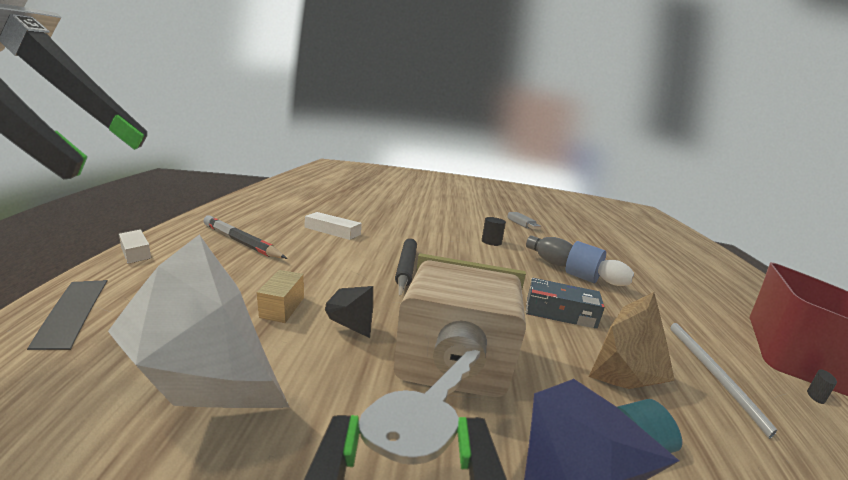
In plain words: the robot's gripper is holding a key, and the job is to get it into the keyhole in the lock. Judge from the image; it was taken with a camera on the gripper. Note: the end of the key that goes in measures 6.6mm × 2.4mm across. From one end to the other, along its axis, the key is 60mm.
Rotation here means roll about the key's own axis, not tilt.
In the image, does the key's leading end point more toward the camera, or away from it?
Away
